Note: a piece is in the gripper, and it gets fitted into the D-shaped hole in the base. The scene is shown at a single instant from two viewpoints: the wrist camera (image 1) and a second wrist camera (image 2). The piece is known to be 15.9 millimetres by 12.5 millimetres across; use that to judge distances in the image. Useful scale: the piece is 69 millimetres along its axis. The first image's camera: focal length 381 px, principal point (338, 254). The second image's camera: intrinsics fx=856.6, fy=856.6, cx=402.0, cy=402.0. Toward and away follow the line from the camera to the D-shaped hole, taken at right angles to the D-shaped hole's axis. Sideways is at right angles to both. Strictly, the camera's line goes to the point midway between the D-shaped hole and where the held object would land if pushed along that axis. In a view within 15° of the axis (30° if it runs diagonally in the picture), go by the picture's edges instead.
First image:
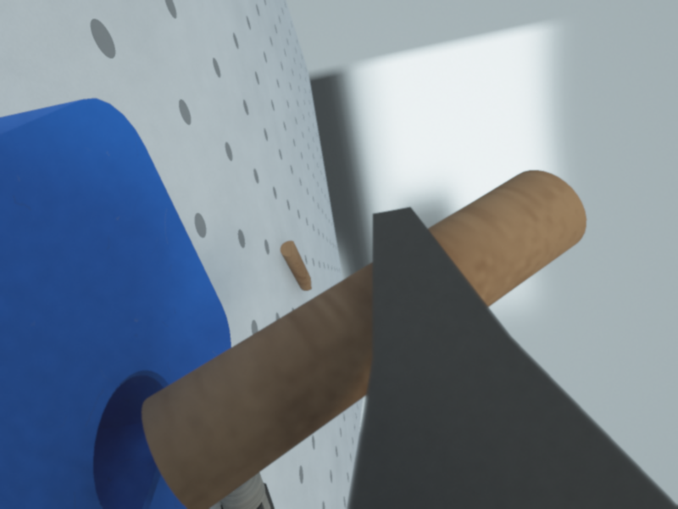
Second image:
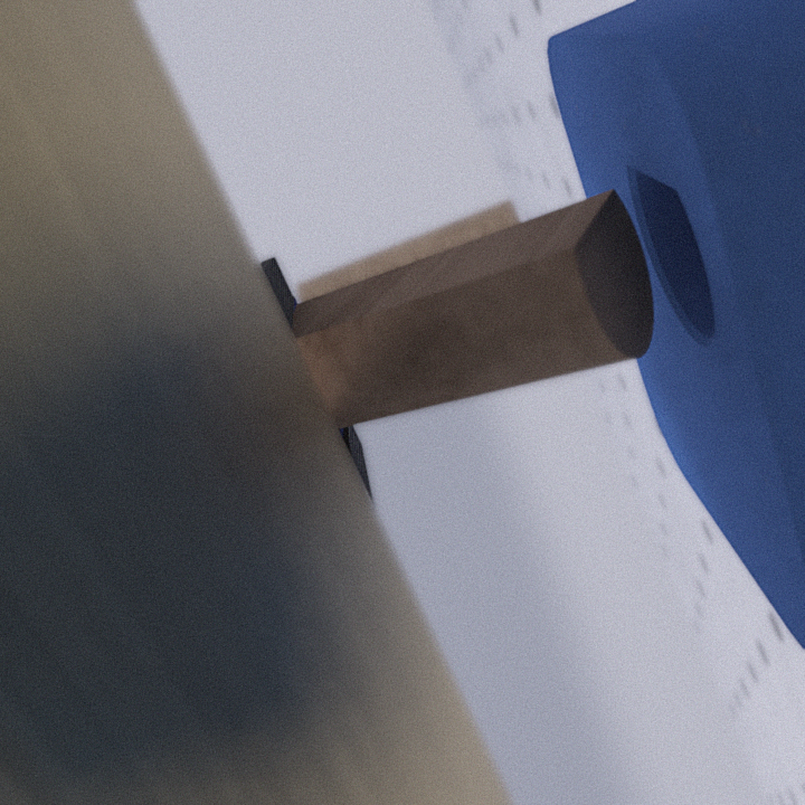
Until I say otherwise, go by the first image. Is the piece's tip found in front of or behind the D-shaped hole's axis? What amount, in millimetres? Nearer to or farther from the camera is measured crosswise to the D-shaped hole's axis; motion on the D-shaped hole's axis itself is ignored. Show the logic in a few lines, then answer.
The first image: leading end at (176, 452), D-shaped hole at (144, 442)
The second image: leading end at (615, 265), D-shaped hole at (667, 243)
Let g be the gap along the axis, d the offset away from the first image's camera, and s the offset downward in the first image
s ≈ 1.7 mm
In the first image it looks 3.8 mm out along the axis: 0.84 g + 0.54 d - 0.01 s = 3.8
In the second image it looks 0.2 mm across the axis (down is positive): -0.97 d - 0.25 s = 0.2
Solving: g = 5.0 mm, d = -0.6 mm
=> In front, 0.6 mm
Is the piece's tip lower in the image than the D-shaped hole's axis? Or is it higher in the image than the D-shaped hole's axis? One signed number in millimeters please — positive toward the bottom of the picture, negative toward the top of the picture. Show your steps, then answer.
Leading end at (176, 452), D-shaped hole at (144, 442)
Gap along the axis ≈ 4.9 mm
Pushed straight in, it lands at (140, 457)
Its miss has a component of 14.7 px toward the bottom of the picture
Scale that way ≈ 8.44 px/mm
Offset = 14.7 / 8.44 = 1.7 mm
=> 1.7
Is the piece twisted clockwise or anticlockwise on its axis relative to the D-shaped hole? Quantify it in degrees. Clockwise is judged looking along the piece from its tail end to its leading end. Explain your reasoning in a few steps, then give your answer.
Across its leading end, its midline runs from (168, 409) to (187, 508)
Matched to the D-shaped hole, that would run from (168, 409) to (187, 508)
So it's rolled about 0°
=> 0°
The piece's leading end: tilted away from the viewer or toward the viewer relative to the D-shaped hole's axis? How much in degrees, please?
Toward, 12°
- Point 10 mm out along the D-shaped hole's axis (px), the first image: (216, 432)
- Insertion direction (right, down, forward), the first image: [-0.98, 0.17, 0.08]
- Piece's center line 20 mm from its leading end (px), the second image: (420, 325)
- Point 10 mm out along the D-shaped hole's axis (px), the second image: (554, 286)
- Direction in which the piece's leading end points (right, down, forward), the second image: [0.79, -0.19, -0.58]
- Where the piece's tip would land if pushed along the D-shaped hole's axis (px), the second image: (673, 243)
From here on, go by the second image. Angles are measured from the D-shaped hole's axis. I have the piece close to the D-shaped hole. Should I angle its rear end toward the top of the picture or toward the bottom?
Bottom
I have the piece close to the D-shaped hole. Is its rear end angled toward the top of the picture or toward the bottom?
Top
